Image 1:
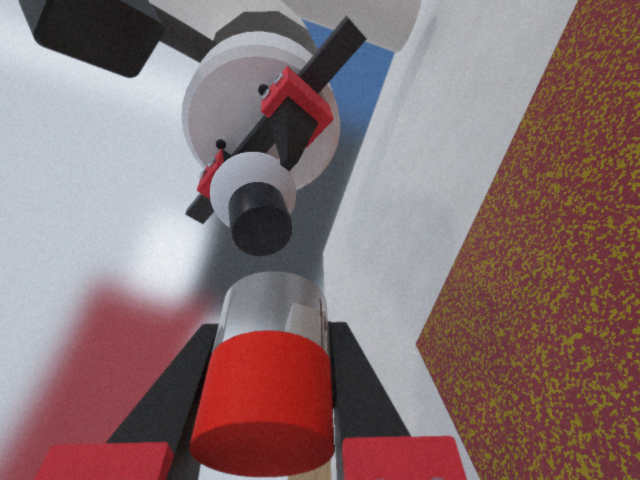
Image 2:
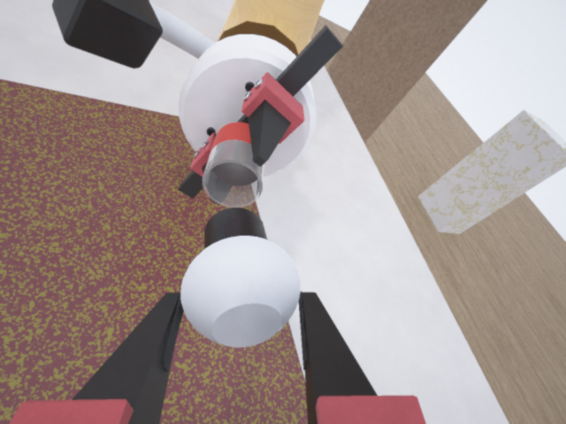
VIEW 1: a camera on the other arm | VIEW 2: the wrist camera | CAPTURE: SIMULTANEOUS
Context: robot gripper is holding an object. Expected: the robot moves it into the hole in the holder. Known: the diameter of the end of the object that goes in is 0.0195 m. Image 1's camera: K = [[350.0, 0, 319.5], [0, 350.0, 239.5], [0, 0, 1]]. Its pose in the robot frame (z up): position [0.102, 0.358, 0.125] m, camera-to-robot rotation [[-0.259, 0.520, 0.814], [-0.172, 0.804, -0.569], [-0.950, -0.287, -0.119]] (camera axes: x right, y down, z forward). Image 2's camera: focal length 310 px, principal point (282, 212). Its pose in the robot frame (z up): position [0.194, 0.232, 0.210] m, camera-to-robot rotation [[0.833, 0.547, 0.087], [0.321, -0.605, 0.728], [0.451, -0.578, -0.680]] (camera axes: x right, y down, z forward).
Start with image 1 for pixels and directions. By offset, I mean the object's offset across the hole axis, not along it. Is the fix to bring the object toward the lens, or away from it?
Toward the lens, 1 mm.
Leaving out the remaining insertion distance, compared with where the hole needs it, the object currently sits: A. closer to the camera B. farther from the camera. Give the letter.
B
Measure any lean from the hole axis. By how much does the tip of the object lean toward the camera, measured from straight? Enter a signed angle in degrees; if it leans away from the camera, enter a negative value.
6.2°
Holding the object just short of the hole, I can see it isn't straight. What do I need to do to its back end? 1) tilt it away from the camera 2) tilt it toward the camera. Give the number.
2
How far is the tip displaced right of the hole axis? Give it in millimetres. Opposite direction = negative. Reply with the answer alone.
-6
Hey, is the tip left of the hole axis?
yes
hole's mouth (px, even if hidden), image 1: (276, 307)
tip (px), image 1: (262, 232)
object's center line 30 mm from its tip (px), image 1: (253, 189)
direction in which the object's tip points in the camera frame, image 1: [0.25, 0.56, -0.79]
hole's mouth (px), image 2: (232, 185)
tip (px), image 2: (234, 230)
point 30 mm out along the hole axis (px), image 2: (222, 238)
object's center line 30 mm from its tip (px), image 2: (244, 303)
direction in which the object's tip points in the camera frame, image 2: [-0.21, -0.57, 0.80]
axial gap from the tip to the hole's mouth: 30 mm
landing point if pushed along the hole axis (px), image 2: (243, 176)
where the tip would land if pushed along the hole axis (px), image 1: (250, 309)
